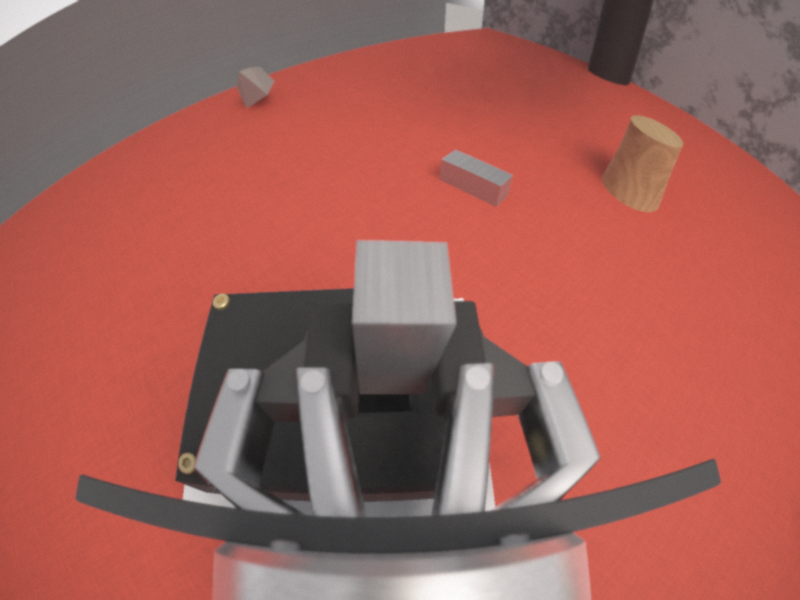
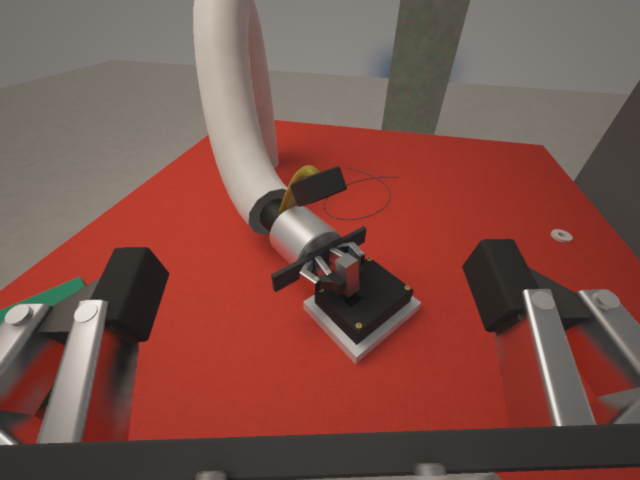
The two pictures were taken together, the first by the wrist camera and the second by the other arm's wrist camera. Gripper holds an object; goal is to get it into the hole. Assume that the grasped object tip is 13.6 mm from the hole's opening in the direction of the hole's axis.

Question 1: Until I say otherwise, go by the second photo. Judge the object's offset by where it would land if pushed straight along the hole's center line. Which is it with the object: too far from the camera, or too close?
Too close to the camera, 1 mm.

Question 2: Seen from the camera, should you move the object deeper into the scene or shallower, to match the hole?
Deeper

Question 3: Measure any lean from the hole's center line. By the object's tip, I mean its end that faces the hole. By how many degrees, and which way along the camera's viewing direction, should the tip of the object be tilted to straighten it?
2.1° away from the camera

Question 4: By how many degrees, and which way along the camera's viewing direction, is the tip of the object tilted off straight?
2.1° toward the camera

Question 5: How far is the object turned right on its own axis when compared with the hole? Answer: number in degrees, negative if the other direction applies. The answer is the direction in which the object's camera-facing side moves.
-1.2

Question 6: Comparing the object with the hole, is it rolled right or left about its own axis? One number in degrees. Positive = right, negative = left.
-1.2

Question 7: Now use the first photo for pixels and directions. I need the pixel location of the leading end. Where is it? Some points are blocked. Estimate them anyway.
(390, 364)

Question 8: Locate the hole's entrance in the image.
(381, 382)

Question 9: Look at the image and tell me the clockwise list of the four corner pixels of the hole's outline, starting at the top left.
(351, 356), (409, 354), (413, 409), (351, 411)

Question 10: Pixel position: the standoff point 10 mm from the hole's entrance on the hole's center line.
(379, 367)

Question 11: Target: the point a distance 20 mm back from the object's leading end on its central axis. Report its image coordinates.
(395, 333)

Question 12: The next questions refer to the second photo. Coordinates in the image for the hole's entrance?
(350, 296)

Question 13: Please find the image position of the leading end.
(349, 289)

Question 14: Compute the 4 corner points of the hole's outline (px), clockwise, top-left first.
(339, 295), (351, 287), (362, 297), (350, 306)

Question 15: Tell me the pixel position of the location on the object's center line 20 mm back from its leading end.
(347, 275)

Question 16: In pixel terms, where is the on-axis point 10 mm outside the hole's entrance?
(351, 290)

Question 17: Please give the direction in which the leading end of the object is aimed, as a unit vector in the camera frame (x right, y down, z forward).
[0.12, 0.79, 0.61]

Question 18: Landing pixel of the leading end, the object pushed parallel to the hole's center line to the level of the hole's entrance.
(348, 297)

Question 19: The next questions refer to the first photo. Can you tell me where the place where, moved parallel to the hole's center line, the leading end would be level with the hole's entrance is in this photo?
(391, 385)

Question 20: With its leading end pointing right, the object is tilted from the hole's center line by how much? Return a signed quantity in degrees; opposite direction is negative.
-3.4

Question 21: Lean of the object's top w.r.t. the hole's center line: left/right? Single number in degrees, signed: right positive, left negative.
3.4

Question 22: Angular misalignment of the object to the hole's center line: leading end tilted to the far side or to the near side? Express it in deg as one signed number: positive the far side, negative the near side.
7.6

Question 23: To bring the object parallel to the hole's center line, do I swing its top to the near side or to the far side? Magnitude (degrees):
7.6° to the far side
